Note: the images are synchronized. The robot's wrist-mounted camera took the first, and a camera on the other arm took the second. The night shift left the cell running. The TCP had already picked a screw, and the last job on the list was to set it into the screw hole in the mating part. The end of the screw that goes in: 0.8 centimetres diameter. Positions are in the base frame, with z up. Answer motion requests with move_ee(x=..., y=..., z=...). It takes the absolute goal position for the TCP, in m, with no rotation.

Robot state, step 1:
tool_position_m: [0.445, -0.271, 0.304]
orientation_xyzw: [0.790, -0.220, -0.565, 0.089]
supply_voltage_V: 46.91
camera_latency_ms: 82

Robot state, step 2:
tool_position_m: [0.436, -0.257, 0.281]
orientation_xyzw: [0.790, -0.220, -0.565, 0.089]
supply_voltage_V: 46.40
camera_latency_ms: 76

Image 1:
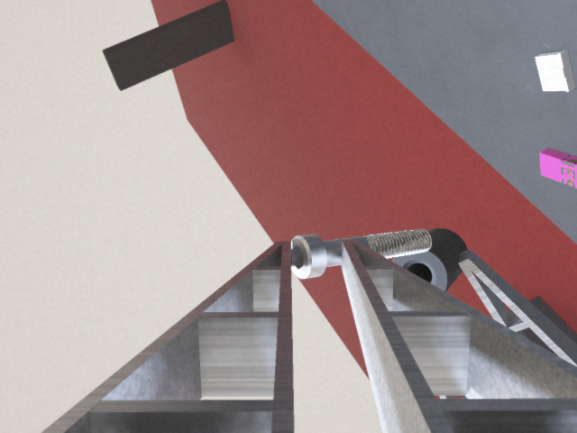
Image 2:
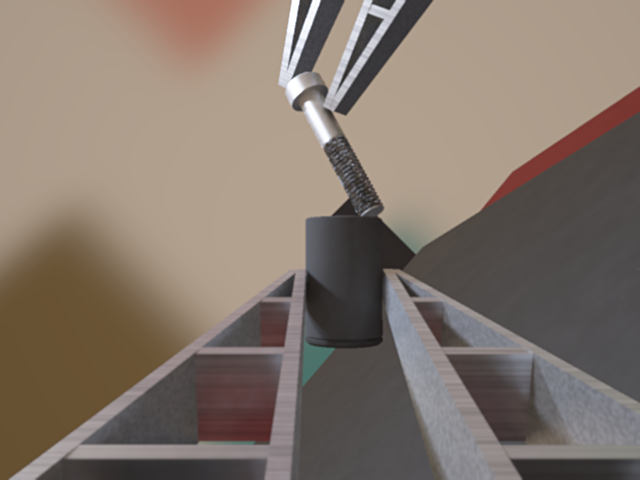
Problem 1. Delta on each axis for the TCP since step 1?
[-0.009, 0.014, -0.023]
